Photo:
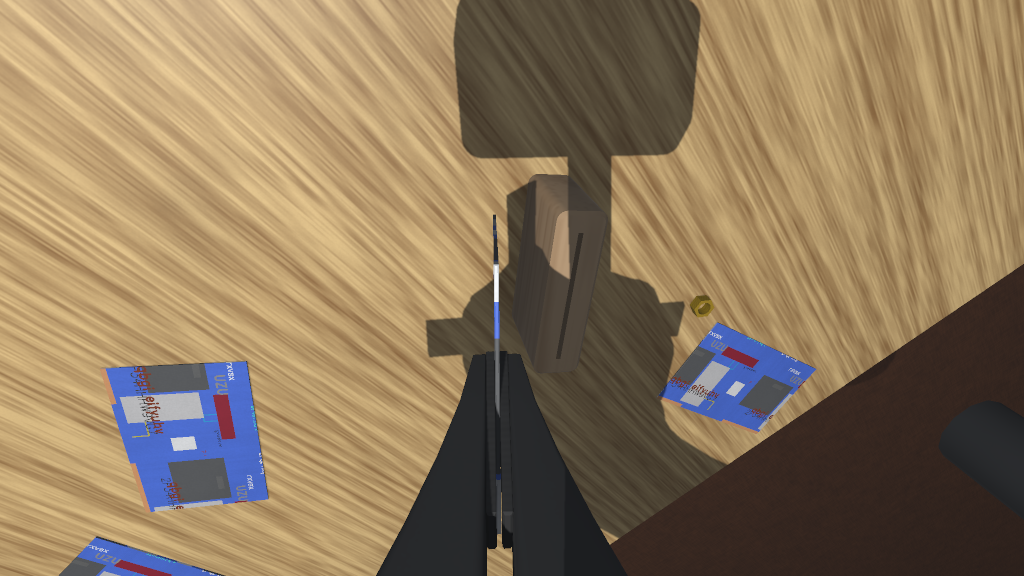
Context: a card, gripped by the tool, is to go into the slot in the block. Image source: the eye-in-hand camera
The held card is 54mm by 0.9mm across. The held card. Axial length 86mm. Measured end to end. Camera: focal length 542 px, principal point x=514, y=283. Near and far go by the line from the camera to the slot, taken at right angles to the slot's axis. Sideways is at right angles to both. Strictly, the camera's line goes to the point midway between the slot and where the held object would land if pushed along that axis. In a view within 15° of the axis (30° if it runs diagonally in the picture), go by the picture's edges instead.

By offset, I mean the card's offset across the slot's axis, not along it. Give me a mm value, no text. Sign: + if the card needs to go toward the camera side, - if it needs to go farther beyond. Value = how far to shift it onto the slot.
-23

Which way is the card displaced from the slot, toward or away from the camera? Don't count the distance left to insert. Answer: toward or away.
toward
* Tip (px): x=495, y=294
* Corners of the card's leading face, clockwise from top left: x=493, y=218, x=495, y=218, x=497, y=365, x=494, y=365

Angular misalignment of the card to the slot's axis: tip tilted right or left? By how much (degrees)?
Right, 3°

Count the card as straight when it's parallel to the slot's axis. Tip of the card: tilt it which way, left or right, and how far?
3° to the left
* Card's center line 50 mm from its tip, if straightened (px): x=532, y=390
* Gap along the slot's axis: 9 mm
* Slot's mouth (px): x=568, y=300

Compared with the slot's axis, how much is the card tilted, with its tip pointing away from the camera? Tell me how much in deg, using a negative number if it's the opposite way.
20

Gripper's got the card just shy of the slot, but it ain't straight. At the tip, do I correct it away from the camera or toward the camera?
Toward
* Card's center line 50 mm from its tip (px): x=496, y=343
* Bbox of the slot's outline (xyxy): [555, 234, 583, 358]
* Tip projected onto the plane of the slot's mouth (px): x=490, y=280

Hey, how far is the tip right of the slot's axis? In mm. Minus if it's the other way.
-23

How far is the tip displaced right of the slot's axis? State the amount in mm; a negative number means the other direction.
-23

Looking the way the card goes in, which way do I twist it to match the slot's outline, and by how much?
Clockwise, 4°
